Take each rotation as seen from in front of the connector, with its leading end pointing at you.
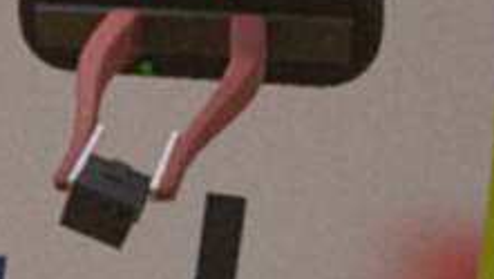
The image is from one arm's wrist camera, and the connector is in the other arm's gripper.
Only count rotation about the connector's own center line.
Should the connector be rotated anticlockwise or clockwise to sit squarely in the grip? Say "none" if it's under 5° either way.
anticlockwise
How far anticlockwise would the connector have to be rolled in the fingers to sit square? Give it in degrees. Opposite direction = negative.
19
